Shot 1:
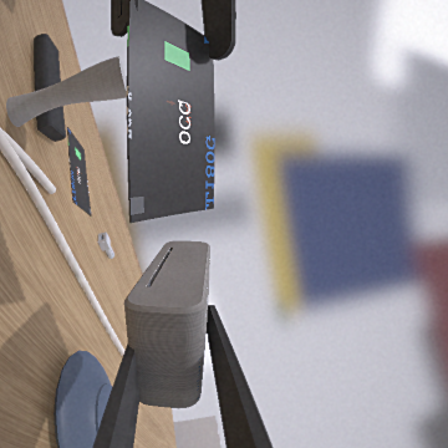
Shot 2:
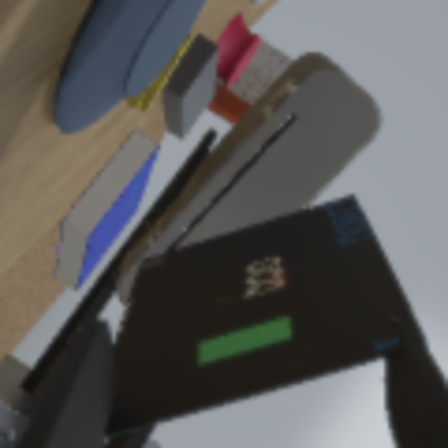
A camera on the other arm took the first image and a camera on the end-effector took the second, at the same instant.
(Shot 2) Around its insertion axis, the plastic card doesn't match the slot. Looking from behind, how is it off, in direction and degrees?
Clockwise by 30°
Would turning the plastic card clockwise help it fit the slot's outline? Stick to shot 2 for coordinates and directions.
No.
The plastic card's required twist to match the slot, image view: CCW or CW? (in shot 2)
CCW
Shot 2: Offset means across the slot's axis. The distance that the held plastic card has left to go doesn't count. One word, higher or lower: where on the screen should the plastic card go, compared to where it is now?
higher
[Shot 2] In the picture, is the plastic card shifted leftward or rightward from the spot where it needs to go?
It's shifted rightward.
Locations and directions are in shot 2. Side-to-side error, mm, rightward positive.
5.9 mm
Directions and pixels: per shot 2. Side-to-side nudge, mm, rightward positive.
-5.9 mm
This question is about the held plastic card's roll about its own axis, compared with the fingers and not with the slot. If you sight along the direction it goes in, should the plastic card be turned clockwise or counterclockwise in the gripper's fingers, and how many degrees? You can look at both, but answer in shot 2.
Clockwise, 18 degrees
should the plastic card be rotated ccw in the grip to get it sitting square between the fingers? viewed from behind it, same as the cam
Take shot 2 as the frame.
no
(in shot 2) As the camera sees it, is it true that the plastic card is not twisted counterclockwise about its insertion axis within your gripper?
No
